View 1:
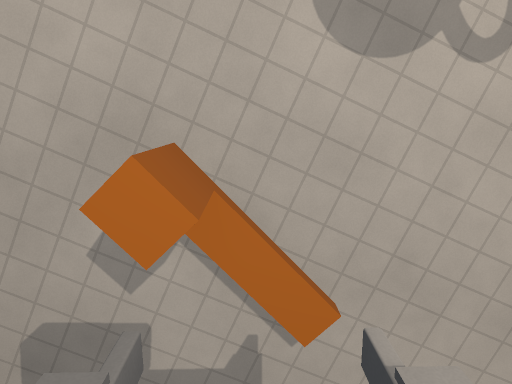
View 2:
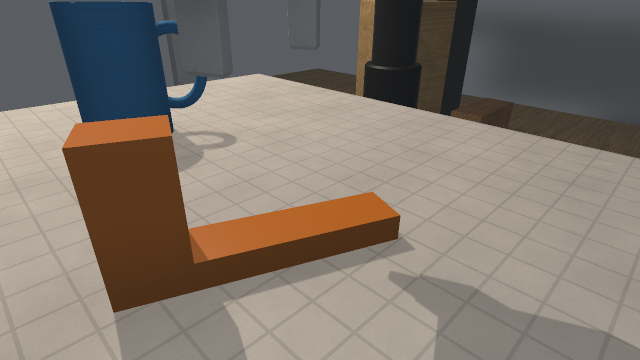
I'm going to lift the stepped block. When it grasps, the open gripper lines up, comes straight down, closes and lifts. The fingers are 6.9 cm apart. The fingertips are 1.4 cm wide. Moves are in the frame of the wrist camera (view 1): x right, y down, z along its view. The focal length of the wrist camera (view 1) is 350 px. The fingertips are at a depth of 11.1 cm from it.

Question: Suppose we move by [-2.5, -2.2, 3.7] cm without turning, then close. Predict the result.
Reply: A finger catches its edge, and pushes it aside.

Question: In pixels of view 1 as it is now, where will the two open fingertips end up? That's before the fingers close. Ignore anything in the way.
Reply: [112, 257] and [276, 255]

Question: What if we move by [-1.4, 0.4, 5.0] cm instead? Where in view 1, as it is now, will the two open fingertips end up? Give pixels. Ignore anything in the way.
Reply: [147, 309] and [298, 307]

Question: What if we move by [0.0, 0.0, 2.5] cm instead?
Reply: [164, 319] and [341, 316]

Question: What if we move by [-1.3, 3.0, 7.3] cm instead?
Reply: [162, 343] and [294, 341]

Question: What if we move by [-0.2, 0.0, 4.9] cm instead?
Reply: [173, 300] and [325, 298]

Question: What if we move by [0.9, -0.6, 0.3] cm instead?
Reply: [175, 324] and [386, 321]

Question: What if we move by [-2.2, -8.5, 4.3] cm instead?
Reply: [123, 111] and [281, 110]
